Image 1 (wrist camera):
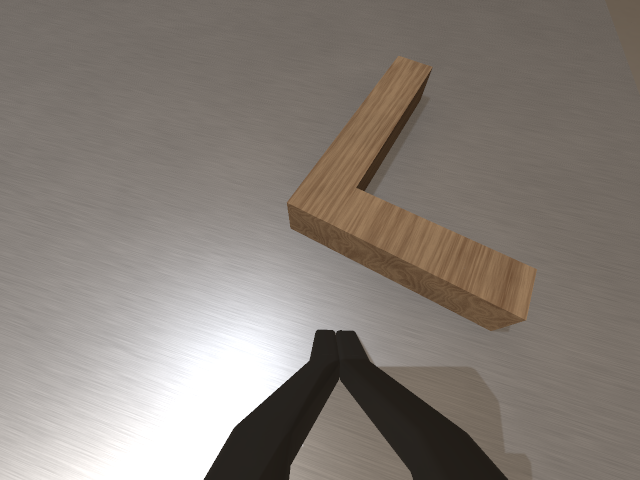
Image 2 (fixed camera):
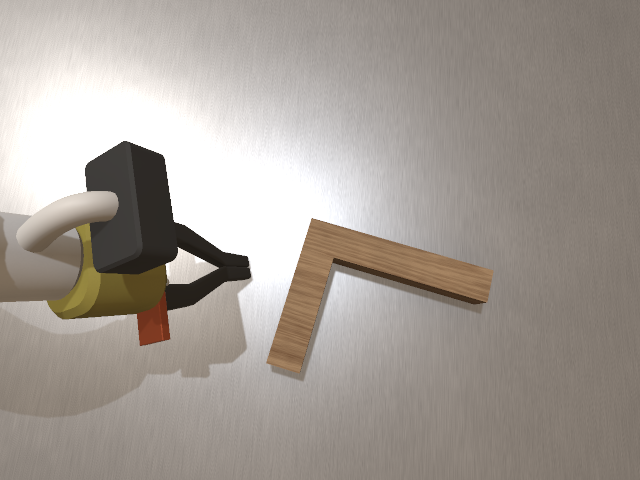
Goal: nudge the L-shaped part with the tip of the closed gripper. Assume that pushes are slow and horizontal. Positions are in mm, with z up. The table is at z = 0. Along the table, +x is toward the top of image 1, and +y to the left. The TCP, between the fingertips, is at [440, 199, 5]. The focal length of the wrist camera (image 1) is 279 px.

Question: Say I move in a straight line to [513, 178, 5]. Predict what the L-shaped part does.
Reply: It slides along with almost no turn.

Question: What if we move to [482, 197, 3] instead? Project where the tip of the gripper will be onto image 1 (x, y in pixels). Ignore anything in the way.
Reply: [335, 261]
